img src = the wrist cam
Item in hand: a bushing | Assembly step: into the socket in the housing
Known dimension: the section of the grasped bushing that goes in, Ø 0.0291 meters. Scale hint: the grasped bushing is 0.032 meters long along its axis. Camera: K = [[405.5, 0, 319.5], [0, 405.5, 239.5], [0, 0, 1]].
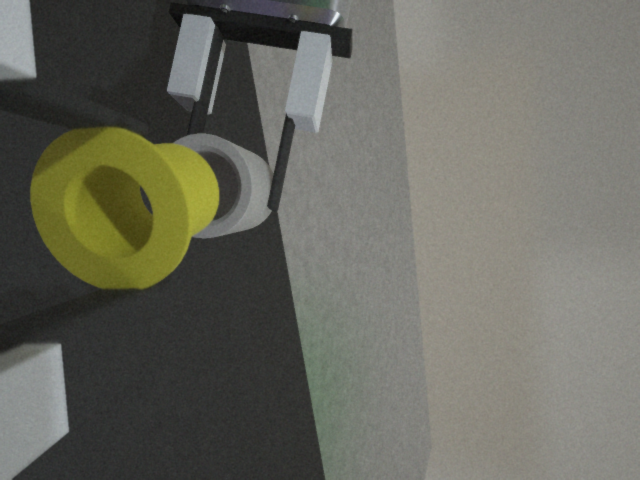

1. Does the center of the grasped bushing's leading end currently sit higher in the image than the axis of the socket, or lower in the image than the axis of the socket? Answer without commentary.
lower

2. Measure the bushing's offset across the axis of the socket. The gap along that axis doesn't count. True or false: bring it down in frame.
False

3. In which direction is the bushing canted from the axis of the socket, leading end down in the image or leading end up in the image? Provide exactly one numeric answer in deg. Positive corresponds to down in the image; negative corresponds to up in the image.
-11

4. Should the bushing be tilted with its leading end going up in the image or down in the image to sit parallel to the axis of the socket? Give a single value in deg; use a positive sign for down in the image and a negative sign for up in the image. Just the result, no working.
11

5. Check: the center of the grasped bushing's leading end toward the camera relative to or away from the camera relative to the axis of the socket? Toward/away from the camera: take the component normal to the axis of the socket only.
toward

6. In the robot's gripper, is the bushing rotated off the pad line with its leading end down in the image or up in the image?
up
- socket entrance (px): (201, 186)
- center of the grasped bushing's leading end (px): (173, 191)
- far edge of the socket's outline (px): (167, 183)
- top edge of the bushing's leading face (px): (172, 143)
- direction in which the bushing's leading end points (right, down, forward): [0.13, -0.27, 0.95]
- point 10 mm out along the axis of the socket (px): (191, 185)
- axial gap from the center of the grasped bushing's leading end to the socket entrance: 39.9 mm
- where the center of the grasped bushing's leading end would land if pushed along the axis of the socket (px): (218, 194)
